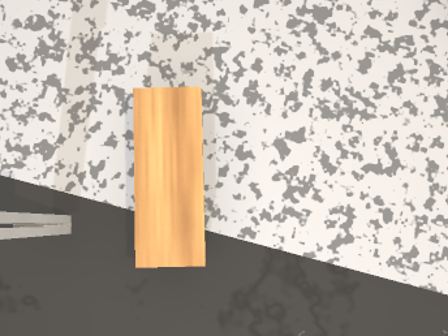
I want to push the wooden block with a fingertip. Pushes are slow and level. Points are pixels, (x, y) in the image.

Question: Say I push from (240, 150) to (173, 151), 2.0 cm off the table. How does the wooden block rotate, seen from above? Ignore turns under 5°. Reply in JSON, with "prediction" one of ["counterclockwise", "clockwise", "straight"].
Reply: {"prediction": "counterclockwise"}
